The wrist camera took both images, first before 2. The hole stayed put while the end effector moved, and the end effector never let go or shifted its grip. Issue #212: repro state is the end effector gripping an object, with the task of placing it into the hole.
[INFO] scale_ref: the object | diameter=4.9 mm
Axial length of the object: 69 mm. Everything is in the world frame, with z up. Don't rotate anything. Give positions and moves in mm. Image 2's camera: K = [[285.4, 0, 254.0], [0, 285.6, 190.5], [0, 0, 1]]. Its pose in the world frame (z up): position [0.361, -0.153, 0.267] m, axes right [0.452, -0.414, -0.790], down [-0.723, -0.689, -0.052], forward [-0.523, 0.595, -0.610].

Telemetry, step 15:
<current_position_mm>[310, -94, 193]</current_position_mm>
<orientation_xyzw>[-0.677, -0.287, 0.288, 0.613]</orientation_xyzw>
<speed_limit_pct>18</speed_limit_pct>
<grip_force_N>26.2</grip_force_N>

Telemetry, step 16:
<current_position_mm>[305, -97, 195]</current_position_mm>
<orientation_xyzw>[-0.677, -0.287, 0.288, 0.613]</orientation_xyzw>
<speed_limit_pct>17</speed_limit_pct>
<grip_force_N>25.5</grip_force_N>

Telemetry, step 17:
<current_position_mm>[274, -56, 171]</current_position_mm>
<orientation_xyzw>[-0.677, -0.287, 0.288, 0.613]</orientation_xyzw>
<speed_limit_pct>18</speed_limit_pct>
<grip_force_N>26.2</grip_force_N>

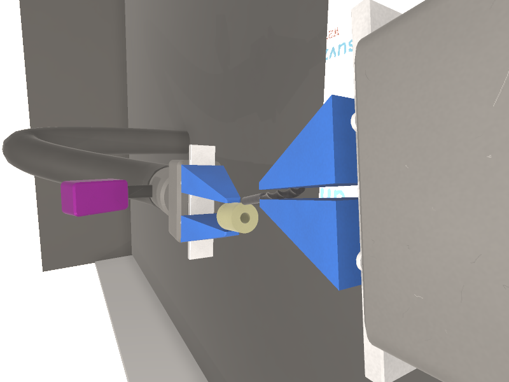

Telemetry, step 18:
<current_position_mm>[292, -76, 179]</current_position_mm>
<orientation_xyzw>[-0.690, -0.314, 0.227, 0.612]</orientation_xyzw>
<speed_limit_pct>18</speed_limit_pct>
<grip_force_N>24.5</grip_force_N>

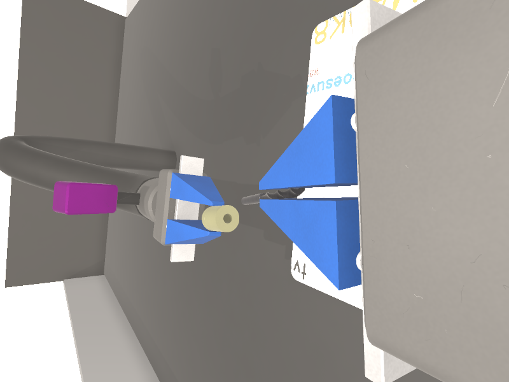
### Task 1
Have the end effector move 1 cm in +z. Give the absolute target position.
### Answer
[292, -76, 189]
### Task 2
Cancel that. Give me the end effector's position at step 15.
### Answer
[310, -94, 193]
